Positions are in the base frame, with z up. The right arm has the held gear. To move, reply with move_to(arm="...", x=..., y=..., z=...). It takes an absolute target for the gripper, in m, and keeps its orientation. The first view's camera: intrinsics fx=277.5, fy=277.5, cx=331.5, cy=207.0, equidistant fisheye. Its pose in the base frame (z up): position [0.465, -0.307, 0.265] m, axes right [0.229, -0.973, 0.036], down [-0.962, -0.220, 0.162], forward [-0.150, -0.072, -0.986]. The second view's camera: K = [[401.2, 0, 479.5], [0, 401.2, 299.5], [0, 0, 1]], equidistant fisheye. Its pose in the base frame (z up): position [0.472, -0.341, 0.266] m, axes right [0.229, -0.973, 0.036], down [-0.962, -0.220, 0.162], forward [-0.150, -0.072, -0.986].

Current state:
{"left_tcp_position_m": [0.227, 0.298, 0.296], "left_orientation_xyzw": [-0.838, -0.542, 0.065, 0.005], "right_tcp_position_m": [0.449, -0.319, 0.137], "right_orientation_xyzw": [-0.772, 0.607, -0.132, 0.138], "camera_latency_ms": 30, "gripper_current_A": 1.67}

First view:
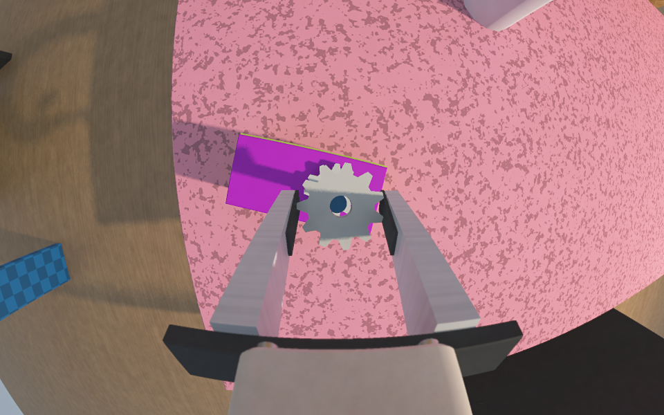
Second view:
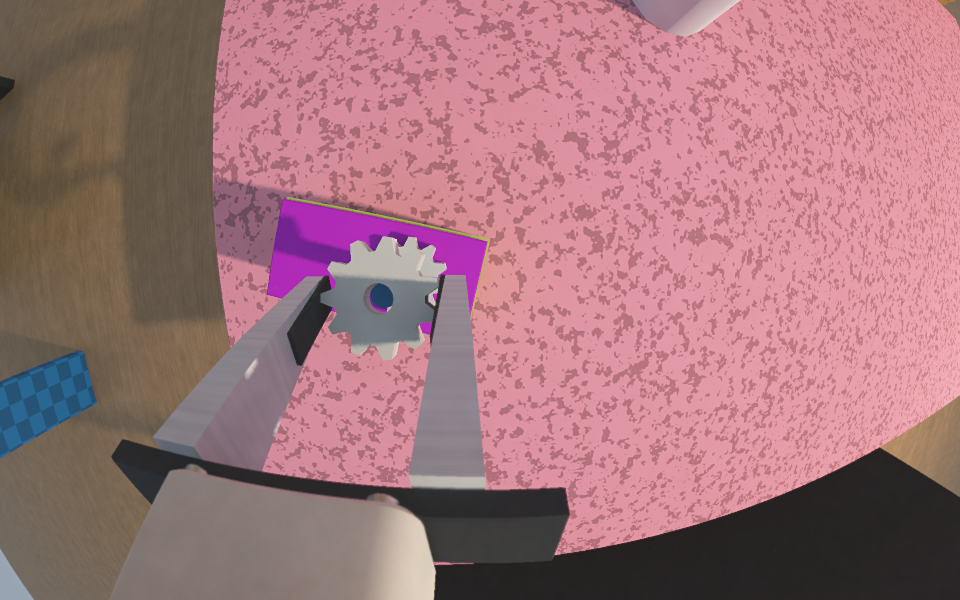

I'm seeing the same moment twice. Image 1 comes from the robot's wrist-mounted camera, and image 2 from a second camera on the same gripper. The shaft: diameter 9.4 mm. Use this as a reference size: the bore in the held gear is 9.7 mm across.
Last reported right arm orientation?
[-0.772, 0.607, -0.132, 0.138]
